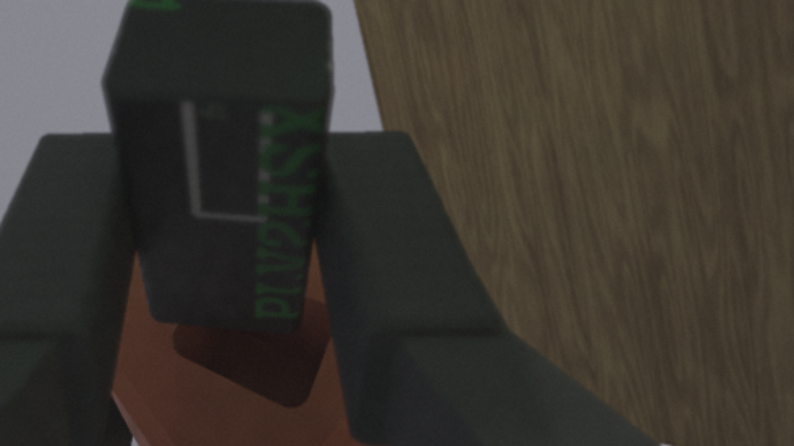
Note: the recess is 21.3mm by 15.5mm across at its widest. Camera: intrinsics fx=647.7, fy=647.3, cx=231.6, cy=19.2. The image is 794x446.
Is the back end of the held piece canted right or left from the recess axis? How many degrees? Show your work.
Tip at (228, 277)
30 mm back along its center line: (225, 138)
If it were straight, that would be at (202, 130)
The difference has a component of 21.3 px right
At about 9.5 px/mm, that's 21.3 / 9.5 = 2.2 mm
Its back end leans asin(2.2 / 30) = 4° that way, so its tip points left
So: Right, 4°
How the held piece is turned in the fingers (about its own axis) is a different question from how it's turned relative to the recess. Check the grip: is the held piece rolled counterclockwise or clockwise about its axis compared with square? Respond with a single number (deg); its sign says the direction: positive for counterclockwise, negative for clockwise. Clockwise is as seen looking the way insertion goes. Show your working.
Across its tip, its midline runs from (160, 271) to (298, 283)
Square in the fingers, that would run from (159, 278) to (298, 276)
So it's rolled about 6° clockwise
So: -6
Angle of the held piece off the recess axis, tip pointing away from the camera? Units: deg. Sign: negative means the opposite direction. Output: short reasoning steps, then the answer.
Tip at (228, 277)
30 mm back along its center line: (225, 138)
If it were straight, that would be at (202, 130)
The difference has a component of 11.1 px closer to the camera
At about 7.25 px/mm, that's 11.1 / 7.25 = 1.5 mm
Its back end leans asin(1.5 / 30) = 3° that way, so its tip points farther from the camera
So: +3
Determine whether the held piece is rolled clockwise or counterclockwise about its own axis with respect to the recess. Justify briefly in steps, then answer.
Across its tip, its midline runs from (160, 271) to (298, 283)
Matched to the recess, that would run from (168, 248) to (293, 307)
So it's rolled about 21° counterclockwise
So: Counterclockwise
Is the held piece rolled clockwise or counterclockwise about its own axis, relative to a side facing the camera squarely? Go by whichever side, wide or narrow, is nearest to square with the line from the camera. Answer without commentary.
Clockwise
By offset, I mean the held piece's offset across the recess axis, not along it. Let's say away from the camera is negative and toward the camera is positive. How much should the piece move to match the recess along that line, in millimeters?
+1.5 mm
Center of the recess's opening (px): (253, 328)
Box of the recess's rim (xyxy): [164, 257, 340, 415]
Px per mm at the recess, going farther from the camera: 6.8
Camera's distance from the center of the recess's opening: 10.5 cm
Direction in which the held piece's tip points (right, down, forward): [0.01, 0.75, 0.66]
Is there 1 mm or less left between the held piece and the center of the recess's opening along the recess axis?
No
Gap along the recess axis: 12.8 mm
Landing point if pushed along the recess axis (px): (237, 321)
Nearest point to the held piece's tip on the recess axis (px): (246, 284)
